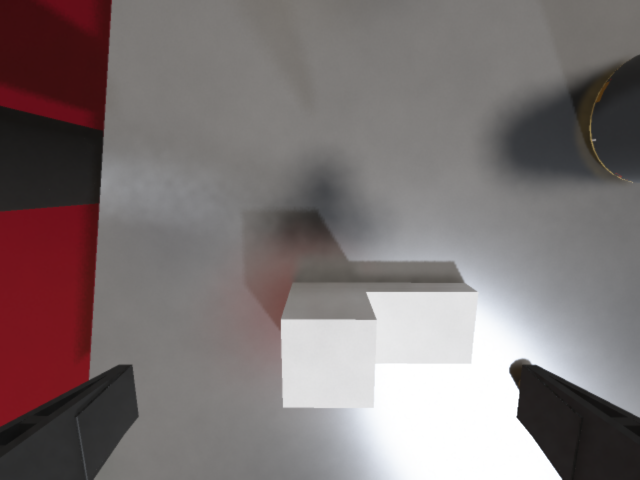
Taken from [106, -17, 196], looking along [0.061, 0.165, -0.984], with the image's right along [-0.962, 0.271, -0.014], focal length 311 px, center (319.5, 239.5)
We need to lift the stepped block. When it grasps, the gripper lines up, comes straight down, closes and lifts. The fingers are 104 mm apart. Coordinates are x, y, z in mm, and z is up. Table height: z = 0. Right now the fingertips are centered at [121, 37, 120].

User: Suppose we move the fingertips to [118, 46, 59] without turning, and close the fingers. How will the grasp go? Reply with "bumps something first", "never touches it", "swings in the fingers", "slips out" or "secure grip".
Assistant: never touches it

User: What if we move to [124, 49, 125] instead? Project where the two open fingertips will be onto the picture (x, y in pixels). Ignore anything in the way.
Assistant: [130, 444] and [526, 446]

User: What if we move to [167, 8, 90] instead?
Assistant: [36, 297] and [325, 296]

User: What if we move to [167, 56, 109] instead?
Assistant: [46, 455] and [365, 457]

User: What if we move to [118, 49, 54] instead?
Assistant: [230, 324] and [445, 324]
